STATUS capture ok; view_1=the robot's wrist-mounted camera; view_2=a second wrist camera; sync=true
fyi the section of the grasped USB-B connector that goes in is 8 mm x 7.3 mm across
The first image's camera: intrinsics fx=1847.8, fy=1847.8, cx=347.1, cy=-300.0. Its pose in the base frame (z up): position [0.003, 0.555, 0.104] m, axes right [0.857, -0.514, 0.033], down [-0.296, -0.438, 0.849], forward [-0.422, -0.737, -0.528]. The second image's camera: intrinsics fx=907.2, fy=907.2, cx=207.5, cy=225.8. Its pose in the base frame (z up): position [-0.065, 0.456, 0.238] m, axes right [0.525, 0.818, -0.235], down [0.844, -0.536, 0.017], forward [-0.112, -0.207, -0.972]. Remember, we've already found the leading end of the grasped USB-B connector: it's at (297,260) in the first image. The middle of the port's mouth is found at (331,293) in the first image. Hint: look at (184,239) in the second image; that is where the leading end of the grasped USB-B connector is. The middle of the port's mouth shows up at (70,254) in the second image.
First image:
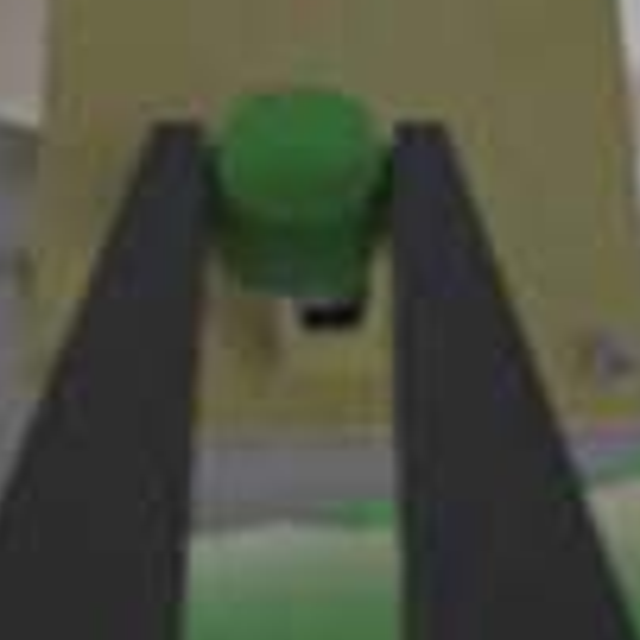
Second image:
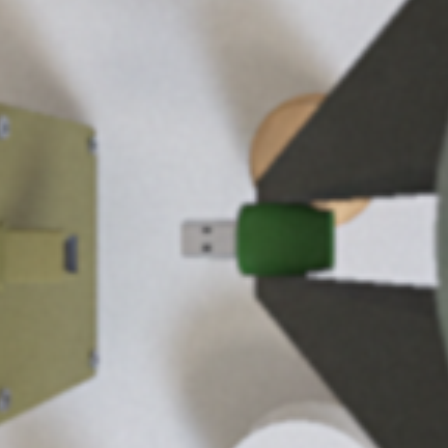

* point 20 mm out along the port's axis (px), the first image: (334,239)
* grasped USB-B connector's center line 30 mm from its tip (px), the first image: (299,155)
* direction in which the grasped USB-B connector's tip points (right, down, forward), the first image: [-0.03, 0.53, 0.85]
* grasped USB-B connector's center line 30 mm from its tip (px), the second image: (330,240)
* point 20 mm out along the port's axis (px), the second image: (159,255)
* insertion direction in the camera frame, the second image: [-0.97, 0.00, 0.23]
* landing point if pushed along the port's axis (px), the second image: (64,238)
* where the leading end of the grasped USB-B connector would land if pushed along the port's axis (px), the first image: (296,330)
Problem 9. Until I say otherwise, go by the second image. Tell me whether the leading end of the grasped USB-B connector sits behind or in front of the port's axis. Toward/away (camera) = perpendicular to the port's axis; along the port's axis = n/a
in front
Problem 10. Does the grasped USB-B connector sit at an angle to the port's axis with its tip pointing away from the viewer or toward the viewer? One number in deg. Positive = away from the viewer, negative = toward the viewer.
0
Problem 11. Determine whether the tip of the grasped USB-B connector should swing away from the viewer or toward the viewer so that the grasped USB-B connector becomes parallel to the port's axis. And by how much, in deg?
0°
